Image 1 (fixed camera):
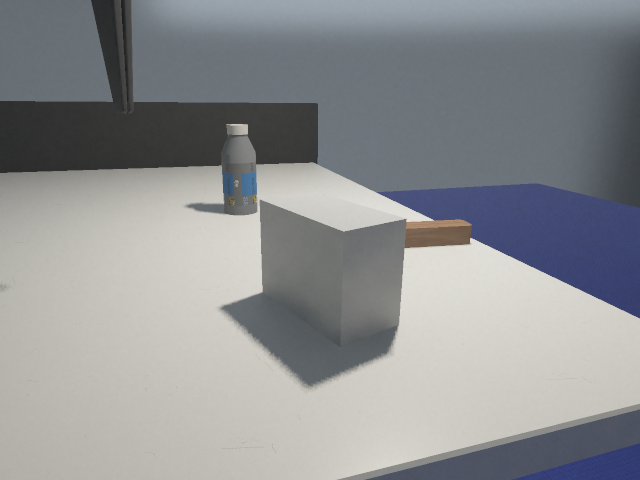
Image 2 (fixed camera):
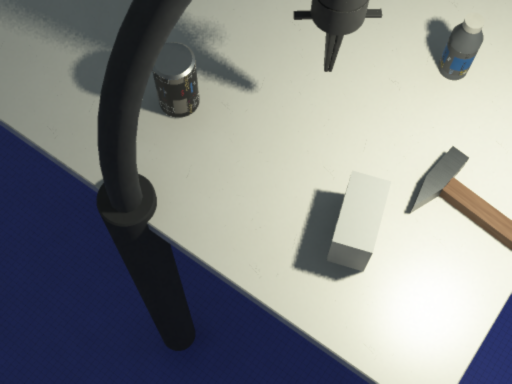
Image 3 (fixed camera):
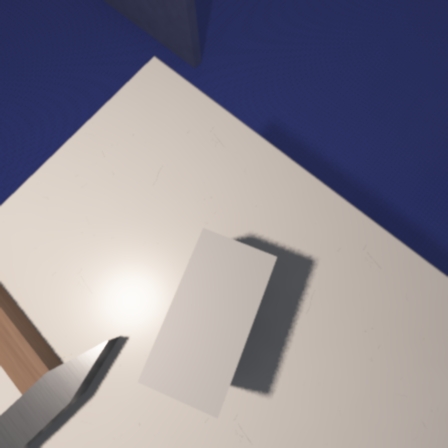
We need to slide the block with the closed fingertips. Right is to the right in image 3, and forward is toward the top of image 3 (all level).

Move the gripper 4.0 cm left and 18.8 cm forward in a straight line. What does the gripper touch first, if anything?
Nothing
